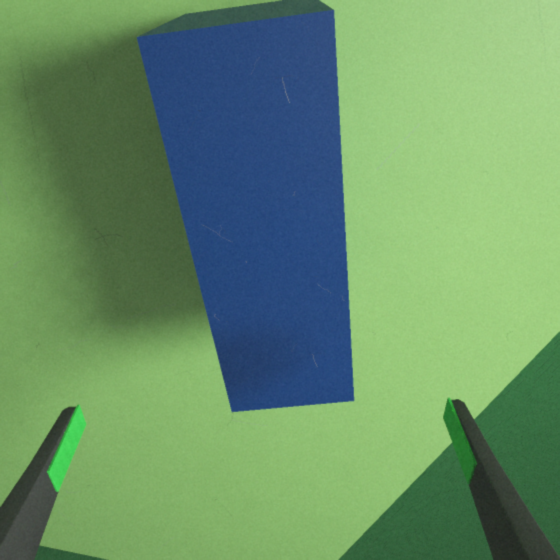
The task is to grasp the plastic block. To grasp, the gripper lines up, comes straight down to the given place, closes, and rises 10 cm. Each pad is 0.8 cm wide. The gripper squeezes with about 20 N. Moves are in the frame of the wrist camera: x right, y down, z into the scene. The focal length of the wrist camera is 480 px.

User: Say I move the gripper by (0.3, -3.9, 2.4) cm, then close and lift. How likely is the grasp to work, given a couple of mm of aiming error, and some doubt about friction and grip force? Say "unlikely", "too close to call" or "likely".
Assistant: too close to call

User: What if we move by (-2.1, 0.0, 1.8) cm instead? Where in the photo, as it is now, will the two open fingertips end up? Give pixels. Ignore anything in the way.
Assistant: (37, 397) and (353, 391)

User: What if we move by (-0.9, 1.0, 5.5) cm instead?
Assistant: (120, 400) and (372, 396)

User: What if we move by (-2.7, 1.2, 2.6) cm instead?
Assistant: (31, 429) and (332, 423)

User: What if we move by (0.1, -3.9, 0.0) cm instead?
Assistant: (87, 268) and (449, 261)
